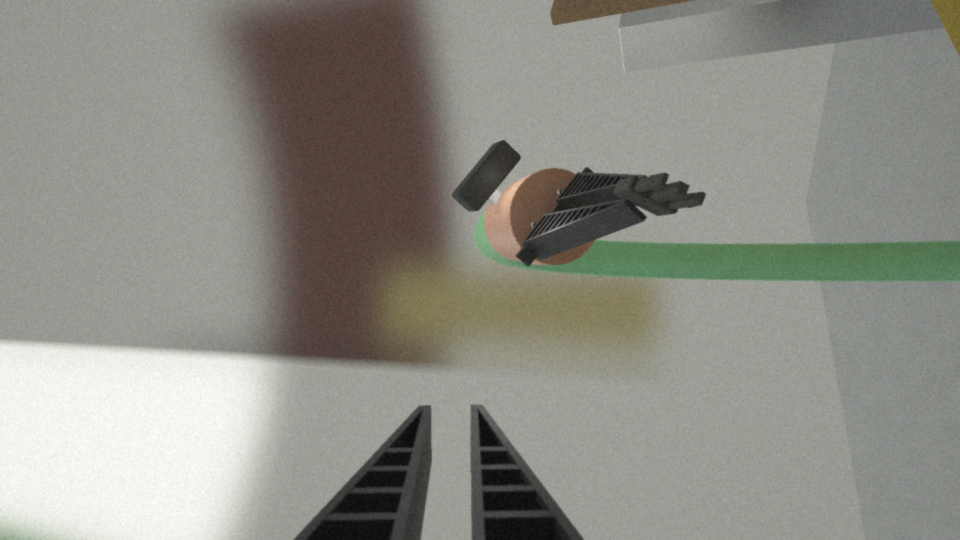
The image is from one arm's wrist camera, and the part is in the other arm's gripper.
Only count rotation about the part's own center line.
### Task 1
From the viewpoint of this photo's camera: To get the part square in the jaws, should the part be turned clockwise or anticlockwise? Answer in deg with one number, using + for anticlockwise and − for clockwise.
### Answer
-17
